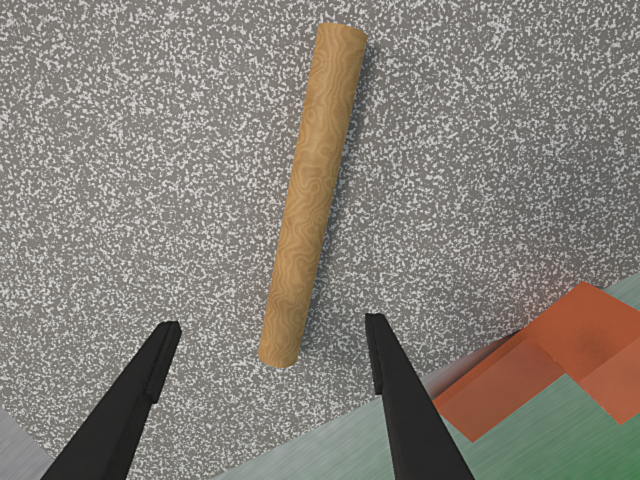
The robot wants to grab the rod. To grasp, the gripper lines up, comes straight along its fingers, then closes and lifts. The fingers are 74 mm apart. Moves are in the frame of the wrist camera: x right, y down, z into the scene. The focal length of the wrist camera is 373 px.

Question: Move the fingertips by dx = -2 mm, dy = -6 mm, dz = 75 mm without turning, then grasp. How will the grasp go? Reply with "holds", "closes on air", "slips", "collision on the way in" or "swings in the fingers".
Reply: slips

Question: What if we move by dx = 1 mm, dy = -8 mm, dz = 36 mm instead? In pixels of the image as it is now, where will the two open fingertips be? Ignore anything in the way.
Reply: (209, 292) and (357, 286)

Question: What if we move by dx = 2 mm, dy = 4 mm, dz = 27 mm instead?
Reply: (205, 322) and (362, 316)

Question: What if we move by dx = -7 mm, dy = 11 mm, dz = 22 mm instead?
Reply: (183, 339) and (344, 333)

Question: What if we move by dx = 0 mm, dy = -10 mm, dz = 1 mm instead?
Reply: (182, 300) and (364, 293)
